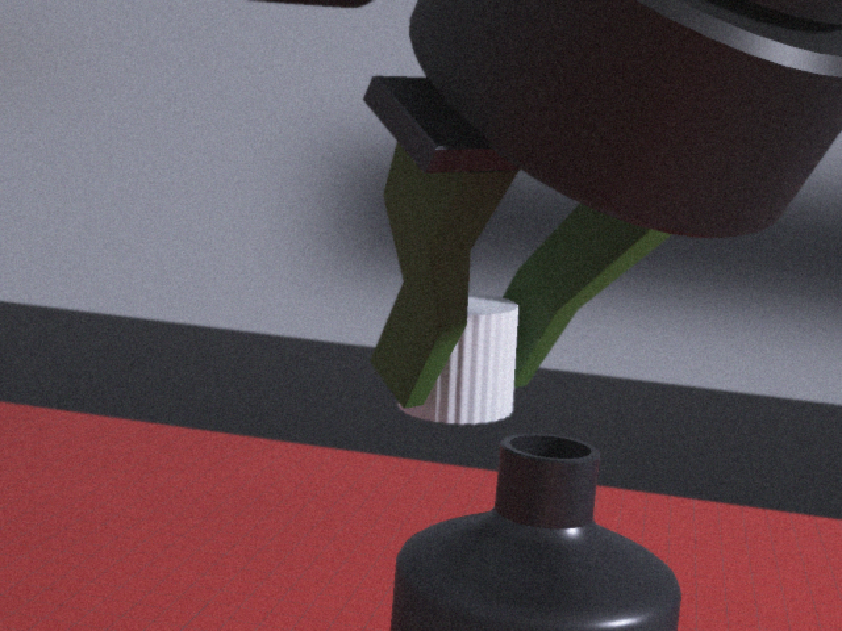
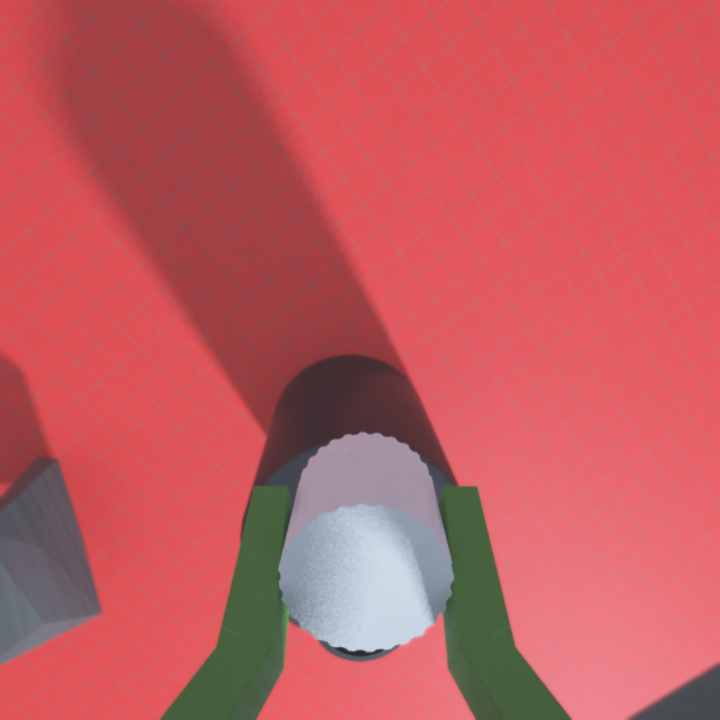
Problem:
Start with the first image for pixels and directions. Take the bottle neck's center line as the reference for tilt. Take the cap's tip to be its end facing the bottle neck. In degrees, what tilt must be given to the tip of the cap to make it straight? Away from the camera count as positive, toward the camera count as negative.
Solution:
-2.4°

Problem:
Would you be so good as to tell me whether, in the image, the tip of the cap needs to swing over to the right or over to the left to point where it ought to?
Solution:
It needs to swing 2.1° over to the left.

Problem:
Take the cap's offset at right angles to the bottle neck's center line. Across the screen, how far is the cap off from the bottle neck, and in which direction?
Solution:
22.3 mm to the left

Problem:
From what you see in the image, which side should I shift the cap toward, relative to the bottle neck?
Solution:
The right

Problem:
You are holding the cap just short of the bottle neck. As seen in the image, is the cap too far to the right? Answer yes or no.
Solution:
No

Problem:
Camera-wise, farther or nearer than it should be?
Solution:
Farther
